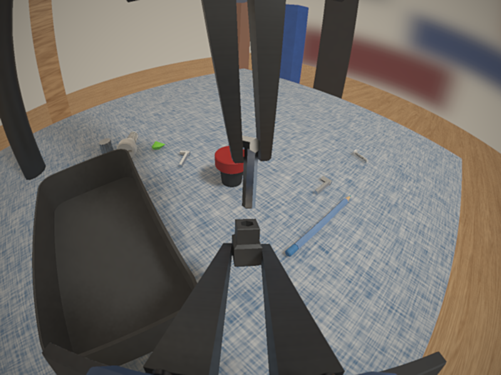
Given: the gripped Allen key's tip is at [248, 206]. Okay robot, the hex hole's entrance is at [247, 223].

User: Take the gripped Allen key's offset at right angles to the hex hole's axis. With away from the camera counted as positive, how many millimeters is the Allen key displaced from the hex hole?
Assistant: -2.0 mm

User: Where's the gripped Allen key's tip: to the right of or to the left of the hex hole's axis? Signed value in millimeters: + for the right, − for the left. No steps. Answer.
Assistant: 0.4

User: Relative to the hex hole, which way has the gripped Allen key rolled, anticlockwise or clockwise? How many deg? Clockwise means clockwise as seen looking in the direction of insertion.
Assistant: Unclear from this view: probably between 4.0 degrees anticlockwise and 39.0 degrees anticlockwise. A closer look or another angle would help.

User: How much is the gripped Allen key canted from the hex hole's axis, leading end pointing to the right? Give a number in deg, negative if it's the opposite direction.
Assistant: -0.5

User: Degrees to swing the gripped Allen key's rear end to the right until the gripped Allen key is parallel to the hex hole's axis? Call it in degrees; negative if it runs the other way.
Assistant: -0.5

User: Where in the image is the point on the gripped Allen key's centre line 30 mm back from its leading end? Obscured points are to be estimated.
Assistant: [251, 148]

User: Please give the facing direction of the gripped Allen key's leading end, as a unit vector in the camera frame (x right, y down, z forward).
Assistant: [-0.05, 0.95, 0.30]

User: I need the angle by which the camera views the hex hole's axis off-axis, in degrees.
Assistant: 64.5 degrees

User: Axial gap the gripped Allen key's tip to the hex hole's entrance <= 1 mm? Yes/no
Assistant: No

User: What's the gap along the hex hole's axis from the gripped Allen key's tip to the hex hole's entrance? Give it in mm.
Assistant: 10.5 mm

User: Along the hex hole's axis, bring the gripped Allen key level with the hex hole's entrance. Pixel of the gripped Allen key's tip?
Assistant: [247, 225]

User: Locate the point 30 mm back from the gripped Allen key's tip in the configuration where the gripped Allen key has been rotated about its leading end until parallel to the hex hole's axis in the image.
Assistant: [250, 148]
